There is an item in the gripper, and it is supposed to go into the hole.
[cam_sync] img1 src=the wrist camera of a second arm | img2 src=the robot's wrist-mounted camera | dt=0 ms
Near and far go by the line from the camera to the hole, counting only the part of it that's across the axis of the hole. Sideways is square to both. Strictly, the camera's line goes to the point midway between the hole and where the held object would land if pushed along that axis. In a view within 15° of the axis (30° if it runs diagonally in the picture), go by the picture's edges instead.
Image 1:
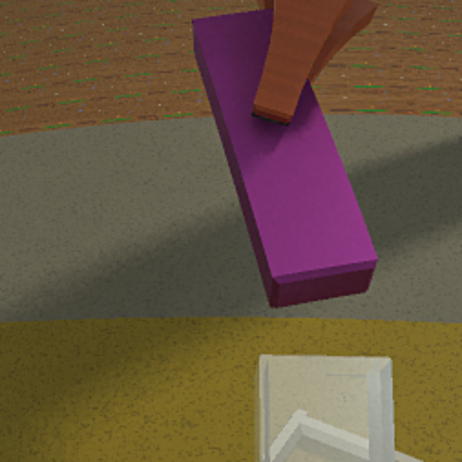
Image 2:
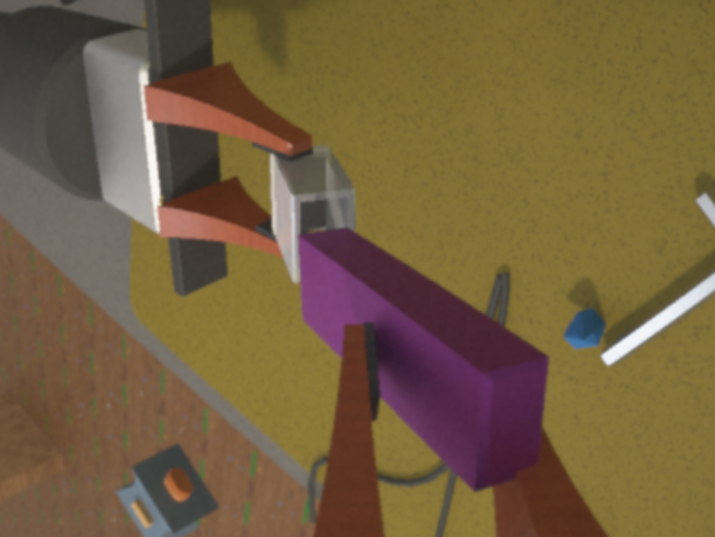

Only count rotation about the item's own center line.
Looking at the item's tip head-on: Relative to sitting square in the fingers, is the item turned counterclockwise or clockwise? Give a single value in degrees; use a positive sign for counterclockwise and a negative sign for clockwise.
-2
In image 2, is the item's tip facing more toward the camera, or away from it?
Away
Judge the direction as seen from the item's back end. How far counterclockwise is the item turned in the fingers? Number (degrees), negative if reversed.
2
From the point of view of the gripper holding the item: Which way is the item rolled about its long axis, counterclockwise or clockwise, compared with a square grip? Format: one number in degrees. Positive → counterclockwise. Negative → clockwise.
2
